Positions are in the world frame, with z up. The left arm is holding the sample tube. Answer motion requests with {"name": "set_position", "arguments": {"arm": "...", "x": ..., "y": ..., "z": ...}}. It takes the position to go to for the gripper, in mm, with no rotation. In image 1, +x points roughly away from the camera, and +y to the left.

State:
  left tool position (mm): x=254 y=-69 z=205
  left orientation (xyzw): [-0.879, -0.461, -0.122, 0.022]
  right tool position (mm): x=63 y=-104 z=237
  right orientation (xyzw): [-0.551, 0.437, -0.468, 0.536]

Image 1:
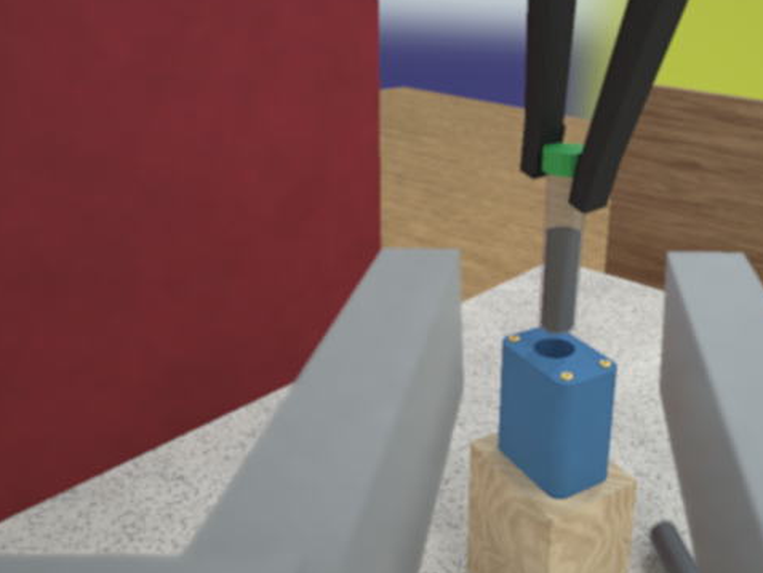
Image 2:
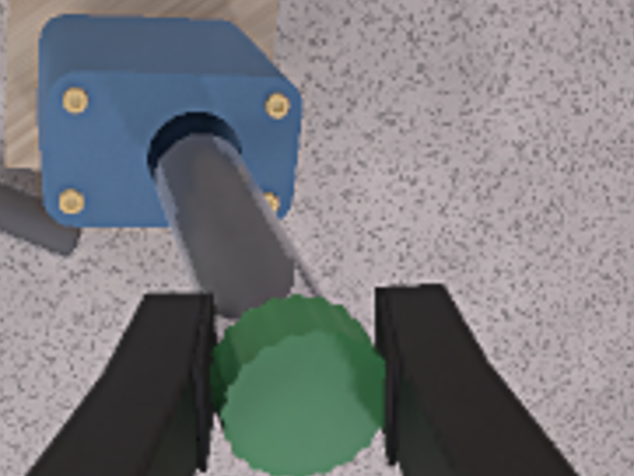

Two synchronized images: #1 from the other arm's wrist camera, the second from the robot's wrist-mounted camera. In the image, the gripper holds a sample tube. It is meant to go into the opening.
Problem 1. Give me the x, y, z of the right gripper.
x=63 y=-104 z=237

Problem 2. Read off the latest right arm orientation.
[-0.551, 0.437, -0.468, 0.536]
